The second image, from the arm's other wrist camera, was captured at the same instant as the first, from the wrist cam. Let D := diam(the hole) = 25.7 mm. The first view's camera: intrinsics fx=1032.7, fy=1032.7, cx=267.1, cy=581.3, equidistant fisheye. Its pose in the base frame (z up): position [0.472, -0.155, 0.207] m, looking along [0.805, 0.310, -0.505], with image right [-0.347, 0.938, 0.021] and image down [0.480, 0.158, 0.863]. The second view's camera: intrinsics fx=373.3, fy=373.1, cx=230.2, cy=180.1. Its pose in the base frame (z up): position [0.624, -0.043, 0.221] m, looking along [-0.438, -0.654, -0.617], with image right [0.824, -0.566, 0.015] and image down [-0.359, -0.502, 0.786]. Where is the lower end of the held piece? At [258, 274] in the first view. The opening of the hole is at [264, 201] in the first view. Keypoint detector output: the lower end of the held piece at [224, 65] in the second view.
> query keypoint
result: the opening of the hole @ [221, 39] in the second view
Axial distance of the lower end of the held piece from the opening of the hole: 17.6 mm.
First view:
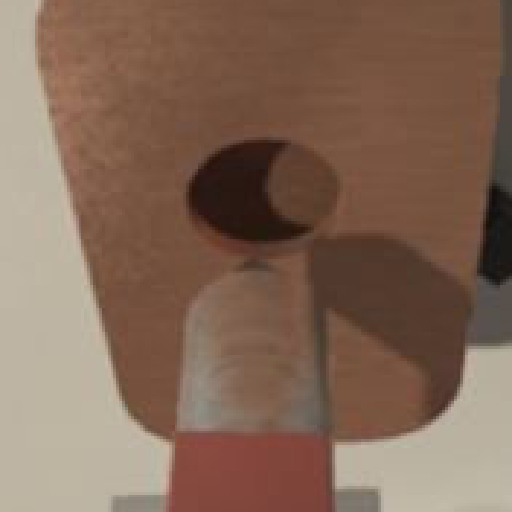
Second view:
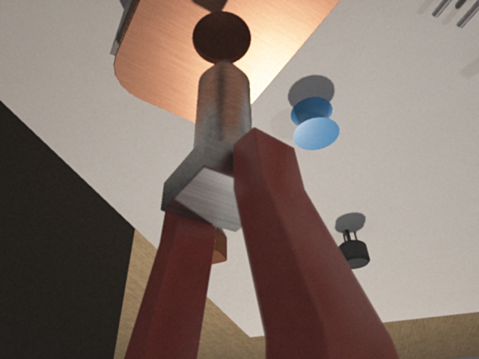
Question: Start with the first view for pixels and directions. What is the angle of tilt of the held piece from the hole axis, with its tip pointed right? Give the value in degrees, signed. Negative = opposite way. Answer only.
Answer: 1

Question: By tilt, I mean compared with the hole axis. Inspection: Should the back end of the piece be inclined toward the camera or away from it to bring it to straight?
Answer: The back end should be inclined 4° away from the camera.

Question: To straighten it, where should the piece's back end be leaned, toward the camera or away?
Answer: It should be leaned away from the camera.

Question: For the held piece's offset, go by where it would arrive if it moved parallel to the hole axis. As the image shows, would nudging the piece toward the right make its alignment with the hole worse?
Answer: No
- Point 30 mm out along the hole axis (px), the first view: [268, 331]
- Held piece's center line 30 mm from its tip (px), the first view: [255, 416]
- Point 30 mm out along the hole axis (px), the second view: [221, 83]
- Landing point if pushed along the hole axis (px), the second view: [224, 41]
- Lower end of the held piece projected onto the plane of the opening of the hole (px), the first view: [256, 202]

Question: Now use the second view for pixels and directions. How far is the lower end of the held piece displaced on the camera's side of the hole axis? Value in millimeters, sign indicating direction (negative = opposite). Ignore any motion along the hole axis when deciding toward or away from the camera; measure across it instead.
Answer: -0.7
